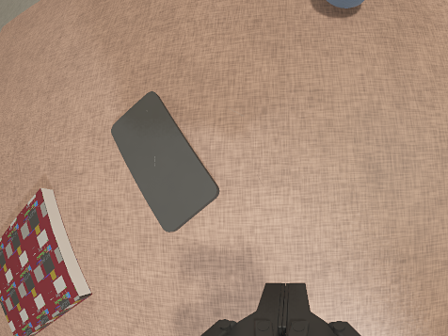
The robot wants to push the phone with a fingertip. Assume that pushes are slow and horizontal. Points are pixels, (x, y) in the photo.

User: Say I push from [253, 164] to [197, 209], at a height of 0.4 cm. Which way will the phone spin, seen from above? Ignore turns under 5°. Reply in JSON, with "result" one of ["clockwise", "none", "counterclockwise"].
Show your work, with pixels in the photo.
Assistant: In the photo, it goes mostly left.
The center of mass is at [158, 157].
The push's line passes below the center of mass.
Pushing left, below the center of mass, turns it clockwise.
Answer: {"result": "clockwise"}
